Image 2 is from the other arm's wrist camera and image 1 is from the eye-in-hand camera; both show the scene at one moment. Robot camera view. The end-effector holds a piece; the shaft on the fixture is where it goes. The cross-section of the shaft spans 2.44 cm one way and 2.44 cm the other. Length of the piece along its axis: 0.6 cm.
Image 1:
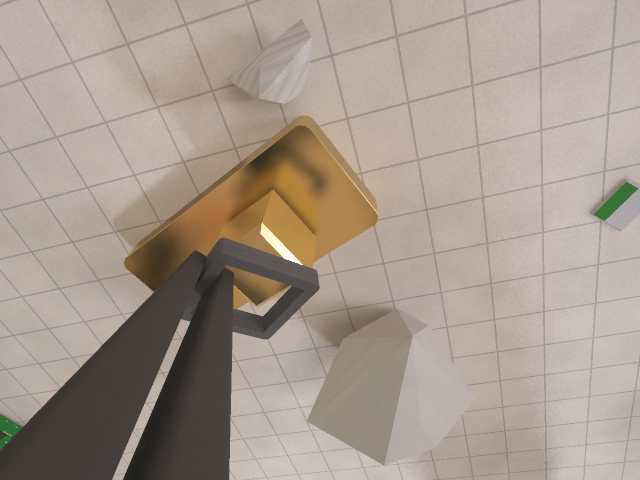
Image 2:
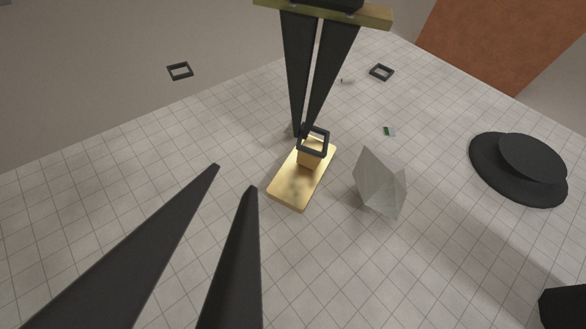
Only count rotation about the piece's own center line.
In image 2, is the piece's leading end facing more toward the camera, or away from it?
Away
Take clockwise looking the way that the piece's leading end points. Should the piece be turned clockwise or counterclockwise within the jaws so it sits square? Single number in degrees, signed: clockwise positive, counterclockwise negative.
2.7
